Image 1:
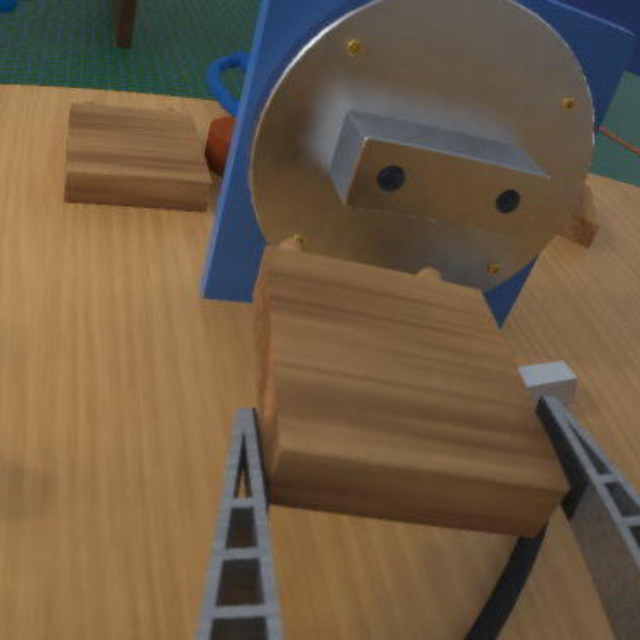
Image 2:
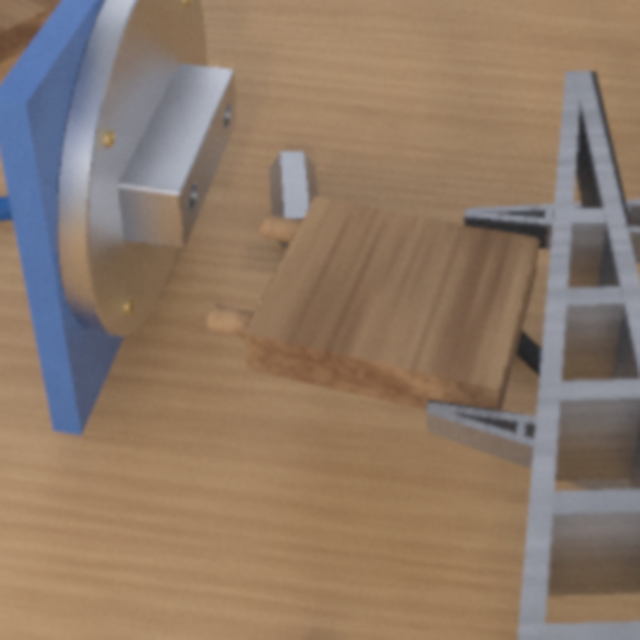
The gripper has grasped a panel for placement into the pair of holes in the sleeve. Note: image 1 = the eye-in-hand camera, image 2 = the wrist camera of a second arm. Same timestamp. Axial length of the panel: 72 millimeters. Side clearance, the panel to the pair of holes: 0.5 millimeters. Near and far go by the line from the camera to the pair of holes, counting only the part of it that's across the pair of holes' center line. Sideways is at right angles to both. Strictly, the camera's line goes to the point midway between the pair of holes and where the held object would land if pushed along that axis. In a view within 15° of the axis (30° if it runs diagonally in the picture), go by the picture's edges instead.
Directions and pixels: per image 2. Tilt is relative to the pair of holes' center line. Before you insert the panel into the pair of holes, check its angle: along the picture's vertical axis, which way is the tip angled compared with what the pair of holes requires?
Up
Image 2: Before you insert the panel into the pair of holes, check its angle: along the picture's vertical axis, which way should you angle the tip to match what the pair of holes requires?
Down
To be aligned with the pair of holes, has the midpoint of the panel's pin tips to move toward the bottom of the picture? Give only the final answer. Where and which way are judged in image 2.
no
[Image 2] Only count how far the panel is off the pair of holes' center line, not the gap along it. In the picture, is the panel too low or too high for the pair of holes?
It's too low in the picture.
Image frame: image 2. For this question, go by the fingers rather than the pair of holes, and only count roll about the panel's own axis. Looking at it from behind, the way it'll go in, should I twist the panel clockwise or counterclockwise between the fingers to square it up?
counterclockwise
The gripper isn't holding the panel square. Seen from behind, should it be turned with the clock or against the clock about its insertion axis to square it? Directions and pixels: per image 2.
It should be turned against the clock.
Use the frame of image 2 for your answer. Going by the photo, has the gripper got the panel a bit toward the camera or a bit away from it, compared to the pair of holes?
A bit toward the camera, 5.1 mm.
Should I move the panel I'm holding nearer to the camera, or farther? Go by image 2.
I should move it farther.
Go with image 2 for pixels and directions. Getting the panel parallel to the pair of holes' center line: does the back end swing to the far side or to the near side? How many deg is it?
9 degrees to the far side
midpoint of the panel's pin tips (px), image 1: (361, 263)
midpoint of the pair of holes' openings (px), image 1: (452, 190)
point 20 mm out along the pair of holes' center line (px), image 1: (484, 235)
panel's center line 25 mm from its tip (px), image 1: (378, 325)
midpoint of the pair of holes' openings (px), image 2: (211, 154)
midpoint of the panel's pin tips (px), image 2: (238, 268)
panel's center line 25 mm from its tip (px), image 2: (332, 288)
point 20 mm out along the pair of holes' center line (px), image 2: (286, 164)
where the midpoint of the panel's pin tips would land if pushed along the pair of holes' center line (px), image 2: (189, 261)
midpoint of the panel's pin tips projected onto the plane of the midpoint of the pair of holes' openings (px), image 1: (347, 233)
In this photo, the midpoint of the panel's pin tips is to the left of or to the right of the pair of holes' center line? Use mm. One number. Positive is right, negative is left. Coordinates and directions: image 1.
-27.9
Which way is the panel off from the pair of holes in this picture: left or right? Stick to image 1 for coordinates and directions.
left
